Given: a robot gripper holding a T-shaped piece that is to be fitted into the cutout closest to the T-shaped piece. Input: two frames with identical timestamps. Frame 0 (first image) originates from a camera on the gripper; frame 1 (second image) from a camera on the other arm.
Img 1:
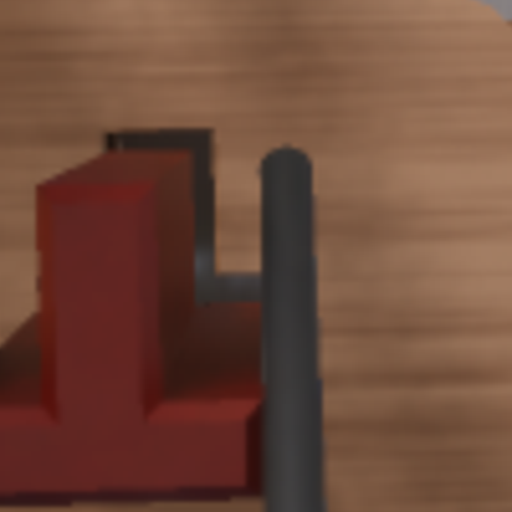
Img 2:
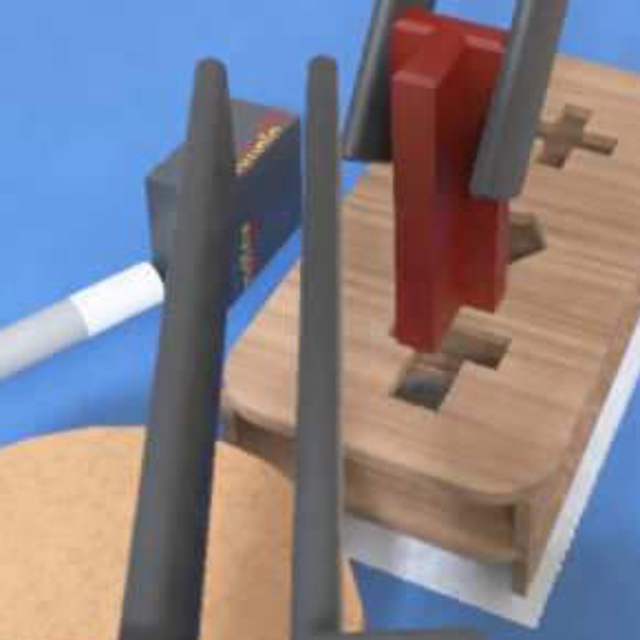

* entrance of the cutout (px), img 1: x=161, y=252
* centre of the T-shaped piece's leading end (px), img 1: x=153, y=262
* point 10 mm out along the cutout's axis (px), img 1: x=155, y=260
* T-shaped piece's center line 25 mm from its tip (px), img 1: x=135, y=289
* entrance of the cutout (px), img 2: x=435, y=359
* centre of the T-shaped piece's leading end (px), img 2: x=436, y=317
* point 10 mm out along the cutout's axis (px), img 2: x=435, y=323
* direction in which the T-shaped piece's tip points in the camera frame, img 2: [-0.01, 0.83, 0.55]
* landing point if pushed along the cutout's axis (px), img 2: x=436, y=360
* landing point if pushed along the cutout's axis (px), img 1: x=160, y=252
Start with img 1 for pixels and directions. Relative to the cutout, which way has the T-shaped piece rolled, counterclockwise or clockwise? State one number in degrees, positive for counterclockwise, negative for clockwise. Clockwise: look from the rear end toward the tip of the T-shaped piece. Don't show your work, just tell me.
0
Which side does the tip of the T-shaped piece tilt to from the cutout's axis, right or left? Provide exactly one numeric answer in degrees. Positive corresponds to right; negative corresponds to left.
0
